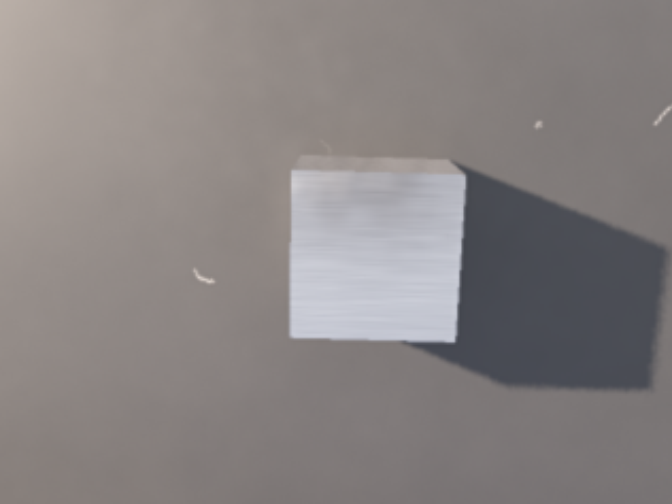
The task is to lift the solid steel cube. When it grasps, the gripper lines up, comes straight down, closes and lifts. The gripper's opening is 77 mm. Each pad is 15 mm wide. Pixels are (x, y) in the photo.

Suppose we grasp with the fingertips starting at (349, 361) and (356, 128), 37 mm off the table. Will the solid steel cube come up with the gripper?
Yes
